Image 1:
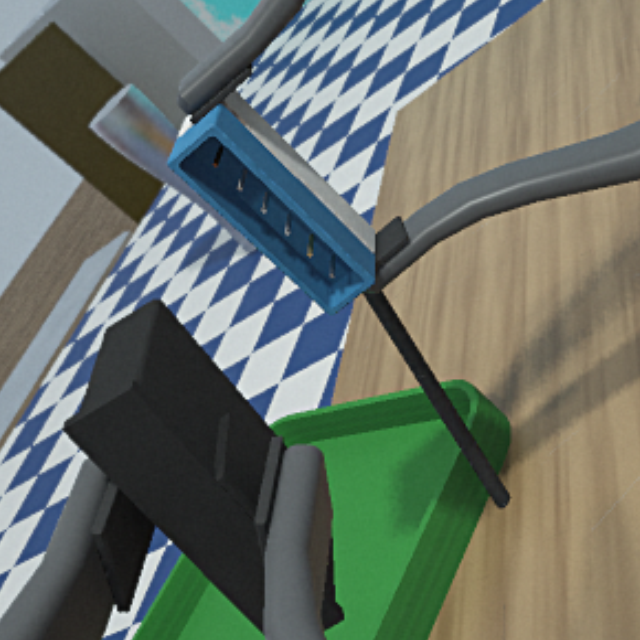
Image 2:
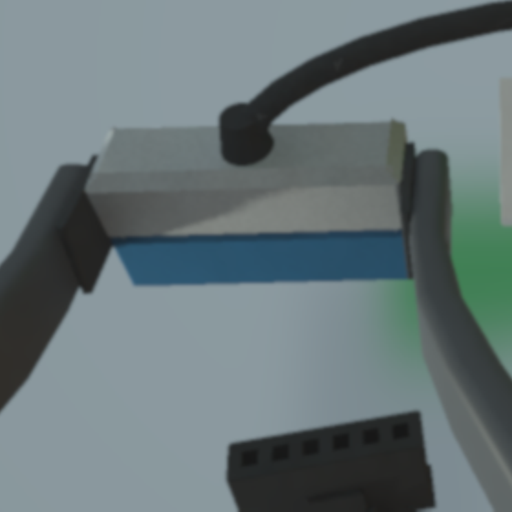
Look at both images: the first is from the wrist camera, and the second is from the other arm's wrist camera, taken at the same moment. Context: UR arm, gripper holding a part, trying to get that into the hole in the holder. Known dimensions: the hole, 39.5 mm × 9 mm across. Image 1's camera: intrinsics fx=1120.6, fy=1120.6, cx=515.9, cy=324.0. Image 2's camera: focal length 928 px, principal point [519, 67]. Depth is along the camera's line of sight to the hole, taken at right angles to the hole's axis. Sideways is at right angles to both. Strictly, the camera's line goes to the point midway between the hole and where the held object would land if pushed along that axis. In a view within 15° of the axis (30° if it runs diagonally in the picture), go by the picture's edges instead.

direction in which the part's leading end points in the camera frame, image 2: [-0.01, -0.79, -0.61]
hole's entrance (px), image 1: [275, 225]
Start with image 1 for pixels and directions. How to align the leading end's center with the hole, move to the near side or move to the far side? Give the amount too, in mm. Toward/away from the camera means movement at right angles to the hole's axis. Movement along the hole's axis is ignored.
2 mm to the far side
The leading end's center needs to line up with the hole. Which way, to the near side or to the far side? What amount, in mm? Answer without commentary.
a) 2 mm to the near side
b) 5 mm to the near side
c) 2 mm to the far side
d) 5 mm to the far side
c
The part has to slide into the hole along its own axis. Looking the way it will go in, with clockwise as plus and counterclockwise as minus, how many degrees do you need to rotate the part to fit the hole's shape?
-9°
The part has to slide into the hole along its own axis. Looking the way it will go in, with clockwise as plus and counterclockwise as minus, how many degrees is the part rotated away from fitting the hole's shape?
+9°
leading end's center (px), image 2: [325, 444]
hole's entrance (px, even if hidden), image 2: [280, 251]
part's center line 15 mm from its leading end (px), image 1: [218, 484]
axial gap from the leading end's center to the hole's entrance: 64 mm
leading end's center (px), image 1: [224, 419]
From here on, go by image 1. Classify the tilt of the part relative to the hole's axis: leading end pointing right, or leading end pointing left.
left
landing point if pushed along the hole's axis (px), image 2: [262, 253]
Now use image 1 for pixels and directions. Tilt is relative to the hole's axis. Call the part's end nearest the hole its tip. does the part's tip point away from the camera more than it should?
yes
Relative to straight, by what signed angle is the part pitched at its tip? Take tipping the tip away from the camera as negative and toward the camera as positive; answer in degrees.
-4°
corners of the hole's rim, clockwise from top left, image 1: [176, 165], [212, 133], [366, 282], [331, 309]
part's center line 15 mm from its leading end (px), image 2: [335, 483]
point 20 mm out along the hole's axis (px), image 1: [265, 277]
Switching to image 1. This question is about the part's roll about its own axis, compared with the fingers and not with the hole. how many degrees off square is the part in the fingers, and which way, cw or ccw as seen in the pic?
27° ccw
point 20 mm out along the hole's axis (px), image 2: [302, 323]
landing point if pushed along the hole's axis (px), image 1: [265, 215]
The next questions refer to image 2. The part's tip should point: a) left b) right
a
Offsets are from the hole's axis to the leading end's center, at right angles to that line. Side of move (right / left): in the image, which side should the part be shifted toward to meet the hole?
Right
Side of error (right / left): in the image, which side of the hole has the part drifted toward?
Left
